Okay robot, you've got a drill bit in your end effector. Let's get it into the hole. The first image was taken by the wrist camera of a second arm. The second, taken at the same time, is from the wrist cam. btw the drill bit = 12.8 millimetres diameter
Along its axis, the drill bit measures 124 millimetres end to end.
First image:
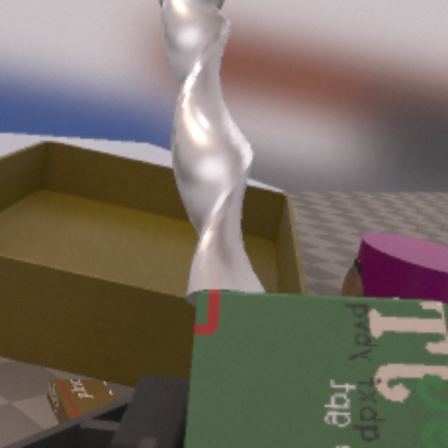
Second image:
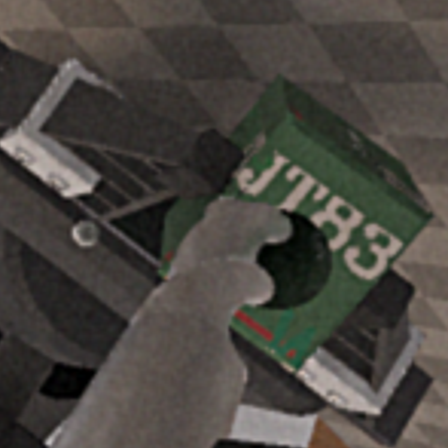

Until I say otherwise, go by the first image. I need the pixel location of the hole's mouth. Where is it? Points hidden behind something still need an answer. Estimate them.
[305, 353]
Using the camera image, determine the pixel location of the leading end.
[230, 302]
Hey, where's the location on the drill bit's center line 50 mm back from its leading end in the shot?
[200, 62]
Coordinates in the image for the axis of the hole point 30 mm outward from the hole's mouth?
[301, 172]
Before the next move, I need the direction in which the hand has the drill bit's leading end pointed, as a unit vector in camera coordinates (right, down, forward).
[0.10, 0.74, -0.66]
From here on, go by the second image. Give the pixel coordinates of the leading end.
[247, 220]
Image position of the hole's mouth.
[277, 259]
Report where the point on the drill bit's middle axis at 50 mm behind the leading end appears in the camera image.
[203, 317]
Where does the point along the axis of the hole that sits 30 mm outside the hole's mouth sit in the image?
[288, 333]
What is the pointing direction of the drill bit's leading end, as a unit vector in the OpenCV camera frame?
[0.33, -0.12, 0.93]
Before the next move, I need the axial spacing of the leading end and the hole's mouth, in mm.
10 mm
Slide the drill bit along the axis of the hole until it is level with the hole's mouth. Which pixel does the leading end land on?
[246, 202]
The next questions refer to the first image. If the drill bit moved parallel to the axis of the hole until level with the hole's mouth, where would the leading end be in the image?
[227, 367]
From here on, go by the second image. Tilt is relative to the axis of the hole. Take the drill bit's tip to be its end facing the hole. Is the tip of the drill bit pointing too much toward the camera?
No
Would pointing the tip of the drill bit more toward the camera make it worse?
No
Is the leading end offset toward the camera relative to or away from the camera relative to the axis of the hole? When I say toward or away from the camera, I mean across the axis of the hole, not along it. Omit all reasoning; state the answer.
toward
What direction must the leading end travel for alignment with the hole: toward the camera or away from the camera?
away
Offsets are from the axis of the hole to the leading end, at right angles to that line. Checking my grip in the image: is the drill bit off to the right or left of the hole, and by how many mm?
Left, 4 mm
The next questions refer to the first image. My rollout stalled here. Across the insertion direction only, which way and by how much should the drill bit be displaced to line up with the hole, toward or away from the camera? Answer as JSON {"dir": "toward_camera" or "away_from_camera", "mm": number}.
{"dir": "toward_camera", "mm": 4}
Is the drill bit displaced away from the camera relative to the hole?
Yes
